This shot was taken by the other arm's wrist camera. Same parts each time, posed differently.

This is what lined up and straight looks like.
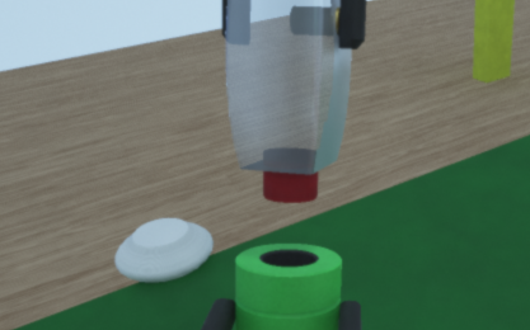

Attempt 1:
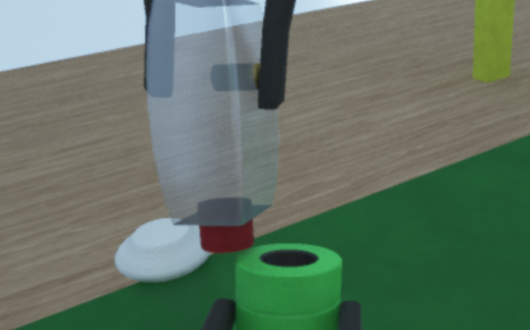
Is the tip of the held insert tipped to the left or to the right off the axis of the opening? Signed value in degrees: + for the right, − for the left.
4
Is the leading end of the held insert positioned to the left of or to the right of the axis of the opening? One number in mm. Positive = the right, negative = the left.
-15
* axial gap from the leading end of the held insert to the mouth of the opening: 1 mm

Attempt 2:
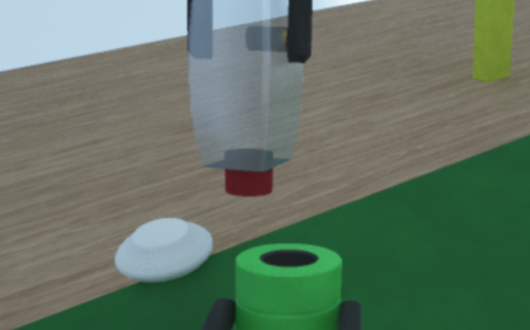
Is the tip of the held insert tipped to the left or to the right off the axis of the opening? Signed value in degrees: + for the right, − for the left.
0
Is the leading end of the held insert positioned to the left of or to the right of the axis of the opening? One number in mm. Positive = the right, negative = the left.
-10
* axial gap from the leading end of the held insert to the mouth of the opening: 11 mm

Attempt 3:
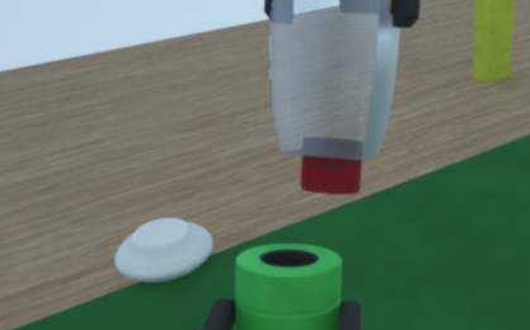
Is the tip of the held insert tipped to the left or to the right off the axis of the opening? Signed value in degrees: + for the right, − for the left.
-2
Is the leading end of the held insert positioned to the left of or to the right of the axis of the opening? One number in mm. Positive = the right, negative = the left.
9
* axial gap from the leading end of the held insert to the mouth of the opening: 20 mm

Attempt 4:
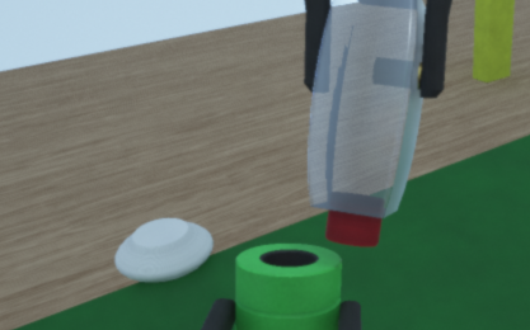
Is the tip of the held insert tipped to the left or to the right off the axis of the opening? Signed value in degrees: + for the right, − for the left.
-6
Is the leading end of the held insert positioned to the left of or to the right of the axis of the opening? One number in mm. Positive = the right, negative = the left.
15
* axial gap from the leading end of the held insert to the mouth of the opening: 5 mm

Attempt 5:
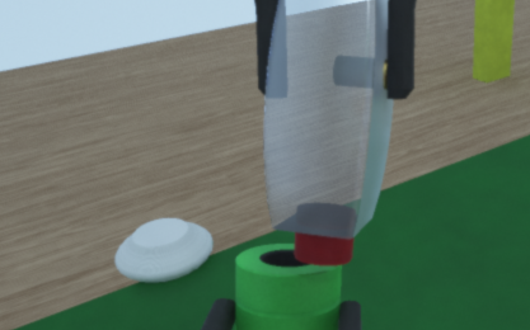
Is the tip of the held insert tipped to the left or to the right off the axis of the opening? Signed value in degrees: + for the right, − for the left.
-2
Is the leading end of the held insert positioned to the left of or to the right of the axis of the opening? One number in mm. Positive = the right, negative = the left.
8
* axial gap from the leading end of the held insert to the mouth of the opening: 4 mm

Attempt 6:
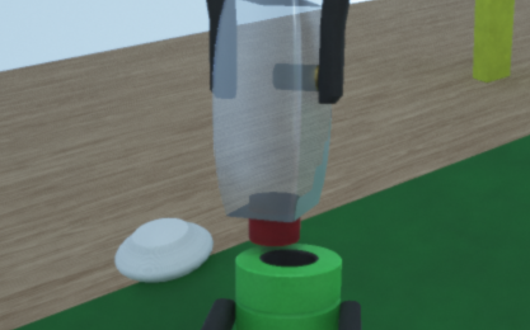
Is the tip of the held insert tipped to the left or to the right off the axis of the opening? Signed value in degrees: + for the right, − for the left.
0
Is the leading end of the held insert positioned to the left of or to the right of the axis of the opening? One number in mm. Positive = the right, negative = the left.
-4
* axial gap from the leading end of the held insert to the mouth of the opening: 2 mm

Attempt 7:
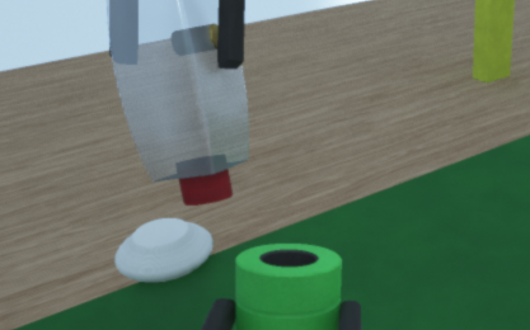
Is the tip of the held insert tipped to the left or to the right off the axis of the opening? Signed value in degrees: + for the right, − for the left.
11
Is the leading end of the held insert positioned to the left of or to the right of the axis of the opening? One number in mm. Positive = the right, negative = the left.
-20
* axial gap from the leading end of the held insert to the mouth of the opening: 10 mm
